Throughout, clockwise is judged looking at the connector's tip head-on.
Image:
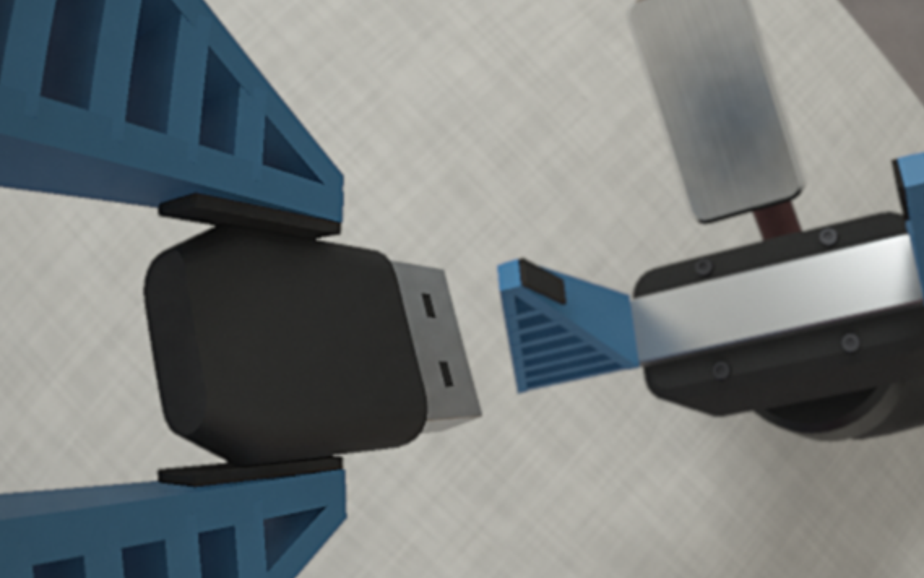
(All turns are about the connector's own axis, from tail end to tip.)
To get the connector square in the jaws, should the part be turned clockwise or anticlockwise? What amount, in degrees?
anticlockwise, 17 degrees

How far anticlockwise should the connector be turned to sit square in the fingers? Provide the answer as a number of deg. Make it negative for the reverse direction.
+17
